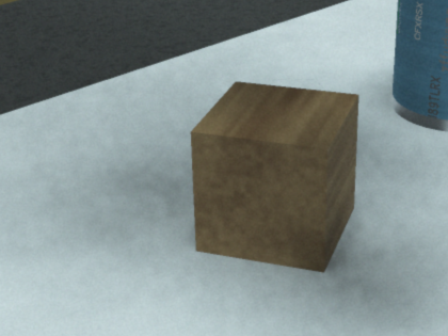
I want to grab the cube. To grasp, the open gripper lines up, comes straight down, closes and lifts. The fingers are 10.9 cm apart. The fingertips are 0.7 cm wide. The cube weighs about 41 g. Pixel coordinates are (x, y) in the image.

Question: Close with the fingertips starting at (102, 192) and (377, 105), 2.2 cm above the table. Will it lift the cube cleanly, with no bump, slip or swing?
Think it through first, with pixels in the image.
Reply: Way in: clear.
The fingers overlap it by 1.9 cm from their tips.
They meet a corner or a slope.
That's too steep for friction to hold.
Answer: No
